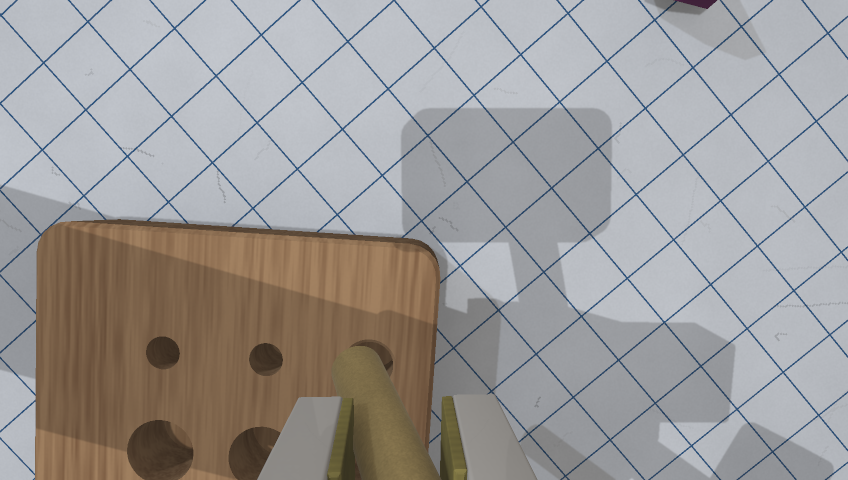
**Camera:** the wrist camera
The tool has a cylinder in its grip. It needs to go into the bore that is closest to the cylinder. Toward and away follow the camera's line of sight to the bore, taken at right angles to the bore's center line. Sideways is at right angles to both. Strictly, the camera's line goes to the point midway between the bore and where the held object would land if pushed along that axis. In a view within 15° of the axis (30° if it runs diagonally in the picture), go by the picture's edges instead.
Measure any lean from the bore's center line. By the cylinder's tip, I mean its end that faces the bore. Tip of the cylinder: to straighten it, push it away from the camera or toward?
Away

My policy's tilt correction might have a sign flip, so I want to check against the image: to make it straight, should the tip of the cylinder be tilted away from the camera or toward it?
The tip should be tilted away from the camera.

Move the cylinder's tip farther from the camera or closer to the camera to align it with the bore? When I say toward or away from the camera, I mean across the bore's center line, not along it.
farther

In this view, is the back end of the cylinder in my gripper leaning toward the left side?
No

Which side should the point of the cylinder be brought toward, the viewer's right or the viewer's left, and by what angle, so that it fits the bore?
The viewer's right, 22°
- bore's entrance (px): [368, 366]
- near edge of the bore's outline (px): [377, 344]
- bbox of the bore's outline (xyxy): [344, 342, 392, 389]
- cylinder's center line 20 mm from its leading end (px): [376, 419]
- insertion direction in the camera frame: [0.00, -0.07, 1.00]
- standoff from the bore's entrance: 29.6 mm
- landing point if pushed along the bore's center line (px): [370, 331]
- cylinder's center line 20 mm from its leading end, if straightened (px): [339, 403]
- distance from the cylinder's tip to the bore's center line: 10.2 mm
